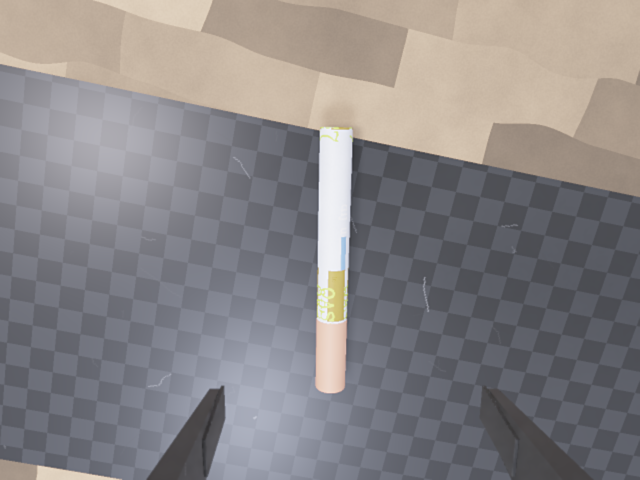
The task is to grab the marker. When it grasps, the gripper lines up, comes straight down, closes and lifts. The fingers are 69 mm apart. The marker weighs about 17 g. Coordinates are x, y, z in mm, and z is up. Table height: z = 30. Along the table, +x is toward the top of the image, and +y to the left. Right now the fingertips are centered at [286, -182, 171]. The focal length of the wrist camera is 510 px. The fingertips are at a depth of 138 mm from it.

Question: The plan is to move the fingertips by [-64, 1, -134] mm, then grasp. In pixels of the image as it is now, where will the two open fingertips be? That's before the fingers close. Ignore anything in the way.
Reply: [270, 374] and [394, 374]

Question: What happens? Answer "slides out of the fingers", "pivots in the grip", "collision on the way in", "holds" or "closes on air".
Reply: holds
